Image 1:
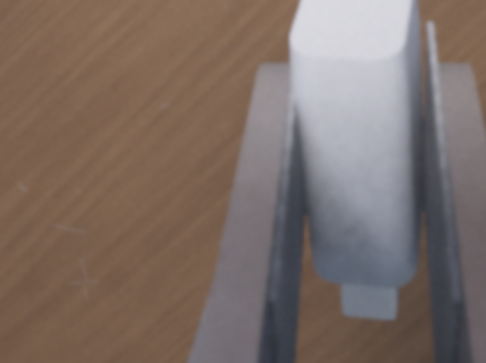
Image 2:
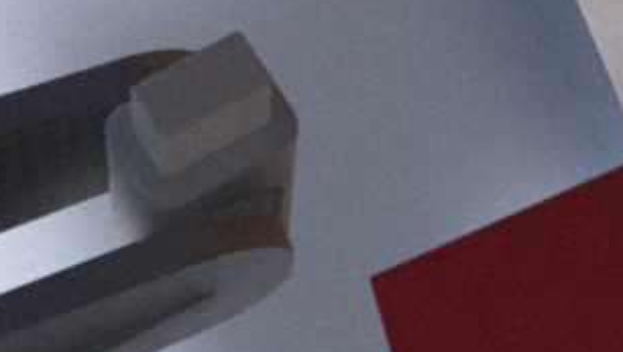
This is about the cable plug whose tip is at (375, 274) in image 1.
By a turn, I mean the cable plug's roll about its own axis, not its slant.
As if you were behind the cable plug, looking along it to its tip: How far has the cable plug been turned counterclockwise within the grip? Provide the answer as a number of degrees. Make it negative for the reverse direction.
-8
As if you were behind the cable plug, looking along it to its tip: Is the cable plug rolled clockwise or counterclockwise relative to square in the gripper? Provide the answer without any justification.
Clockwise
